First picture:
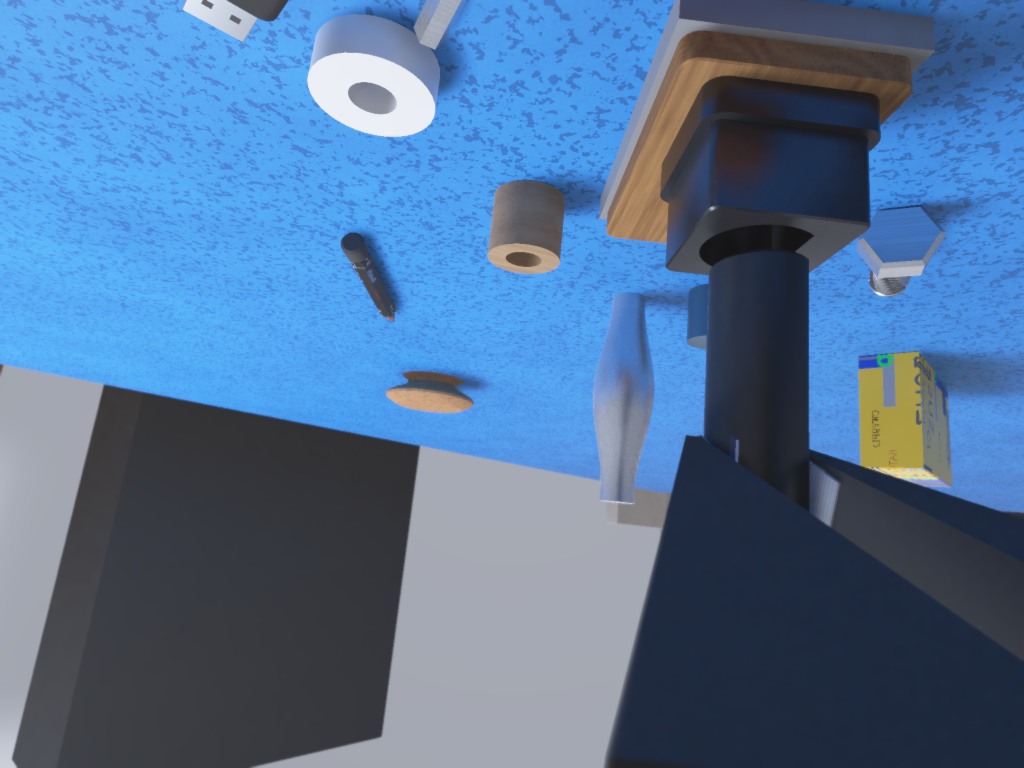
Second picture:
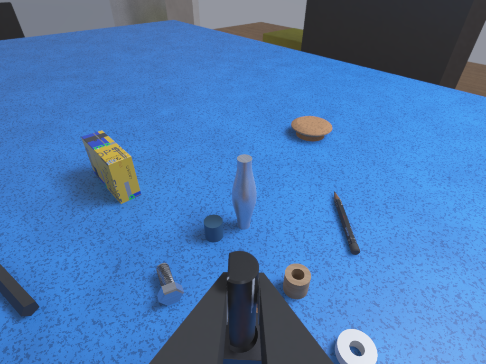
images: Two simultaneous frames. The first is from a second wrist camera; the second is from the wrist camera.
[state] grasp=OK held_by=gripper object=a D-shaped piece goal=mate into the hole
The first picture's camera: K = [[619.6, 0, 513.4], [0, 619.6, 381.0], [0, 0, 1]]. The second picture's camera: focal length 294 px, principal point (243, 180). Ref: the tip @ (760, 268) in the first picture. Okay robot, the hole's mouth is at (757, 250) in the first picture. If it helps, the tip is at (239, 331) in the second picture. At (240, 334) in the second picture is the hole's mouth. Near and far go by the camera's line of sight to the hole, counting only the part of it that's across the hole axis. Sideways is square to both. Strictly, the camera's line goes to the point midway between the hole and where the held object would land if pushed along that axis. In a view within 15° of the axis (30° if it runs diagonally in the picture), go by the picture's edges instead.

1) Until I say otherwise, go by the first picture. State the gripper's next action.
It's lined up and straight, so push it straight in.
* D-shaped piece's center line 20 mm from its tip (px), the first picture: (759, 362)
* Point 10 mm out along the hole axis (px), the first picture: (756, 296)
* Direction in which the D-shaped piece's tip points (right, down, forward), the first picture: [0.10, -0.97, 0.21]
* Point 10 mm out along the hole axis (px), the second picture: (240, 326)
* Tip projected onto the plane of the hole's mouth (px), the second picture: (239, 334)
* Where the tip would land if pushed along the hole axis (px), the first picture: (761, 250)
